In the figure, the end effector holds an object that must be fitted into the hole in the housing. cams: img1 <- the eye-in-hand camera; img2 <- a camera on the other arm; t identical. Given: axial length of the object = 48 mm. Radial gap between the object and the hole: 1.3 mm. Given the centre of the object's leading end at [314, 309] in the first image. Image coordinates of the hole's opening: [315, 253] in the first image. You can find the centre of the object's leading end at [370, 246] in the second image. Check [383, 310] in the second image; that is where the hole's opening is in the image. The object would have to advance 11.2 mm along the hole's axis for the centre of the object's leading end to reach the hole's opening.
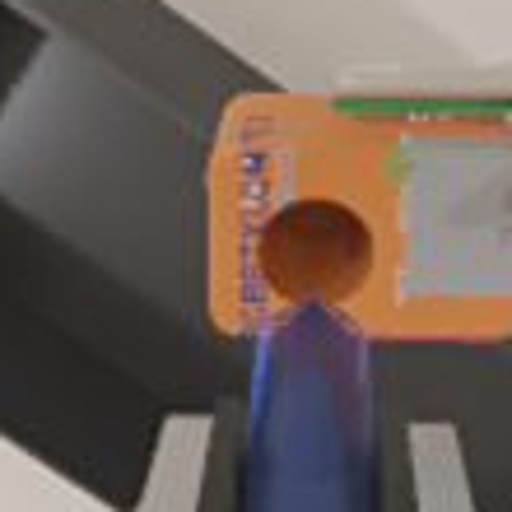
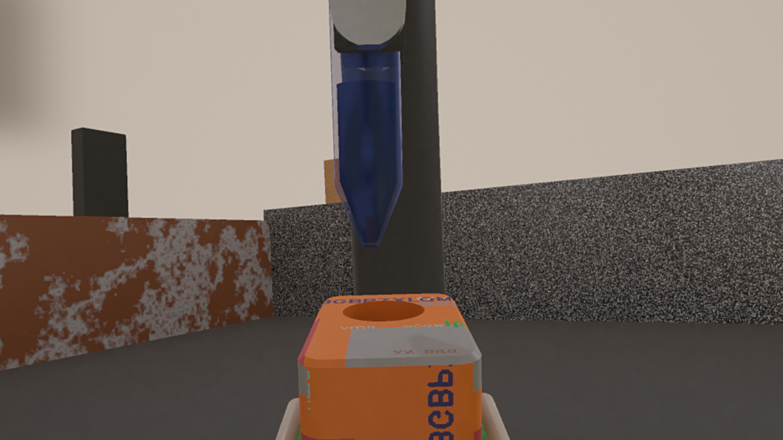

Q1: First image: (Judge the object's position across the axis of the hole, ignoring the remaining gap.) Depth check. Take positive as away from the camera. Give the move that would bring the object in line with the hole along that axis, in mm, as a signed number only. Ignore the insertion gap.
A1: -2.0
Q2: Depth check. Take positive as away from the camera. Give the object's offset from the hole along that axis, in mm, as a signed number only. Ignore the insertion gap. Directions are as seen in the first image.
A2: +2.0
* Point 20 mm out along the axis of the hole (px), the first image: [313, 329]
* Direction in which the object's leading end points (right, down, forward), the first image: [0.00, -0.37, 0.93]
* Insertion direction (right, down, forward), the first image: [0.00, -0.37, 0.93]
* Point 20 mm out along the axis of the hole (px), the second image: [380, 194]
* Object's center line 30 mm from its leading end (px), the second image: [365, 66]
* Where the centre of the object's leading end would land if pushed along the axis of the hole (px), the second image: [372, 310]
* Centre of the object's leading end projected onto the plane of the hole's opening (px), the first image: [315, 269]
